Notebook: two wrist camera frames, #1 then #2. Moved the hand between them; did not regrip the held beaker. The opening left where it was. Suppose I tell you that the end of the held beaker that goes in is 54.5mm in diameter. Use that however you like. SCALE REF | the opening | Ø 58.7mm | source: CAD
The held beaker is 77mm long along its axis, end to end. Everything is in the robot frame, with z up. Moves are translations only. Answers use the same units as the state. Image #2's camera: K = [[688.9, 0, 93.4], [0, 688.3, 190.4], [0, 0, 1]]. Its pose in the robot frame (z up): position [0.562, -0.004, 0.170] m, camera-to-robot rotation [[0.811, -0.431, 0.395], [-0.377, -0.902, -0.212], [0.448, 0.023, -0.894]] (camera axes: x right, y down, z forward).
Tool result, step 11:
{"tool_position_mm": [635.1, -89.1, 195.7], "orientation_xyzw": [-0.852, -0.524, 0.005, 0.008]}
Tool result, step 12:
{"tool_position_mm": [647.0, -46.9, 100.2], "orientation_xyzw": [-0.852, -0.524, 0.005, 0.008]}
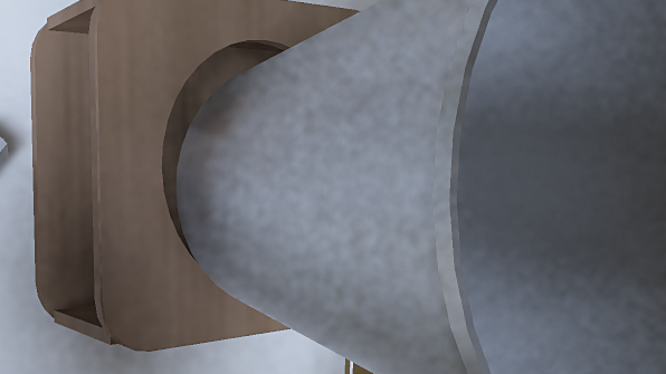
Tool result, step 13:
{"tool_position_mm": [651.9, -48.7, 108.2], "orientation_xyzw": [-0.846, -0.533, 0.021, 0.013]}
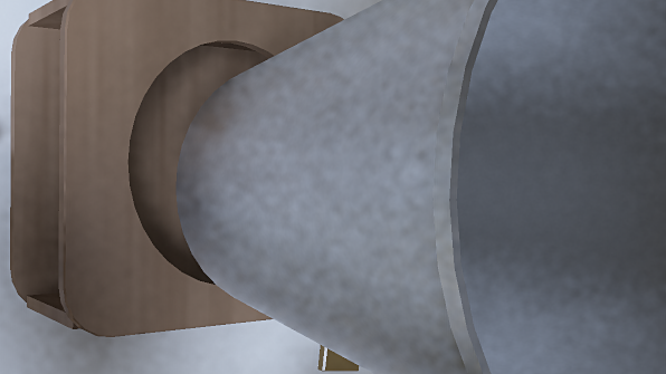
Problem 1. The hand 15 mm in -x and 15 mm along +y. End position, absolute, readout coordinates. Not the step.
[636.9, -33.7, 108.2]
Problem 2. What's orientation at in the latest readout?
[-0.846, -0.533, 0.021, 0.013]
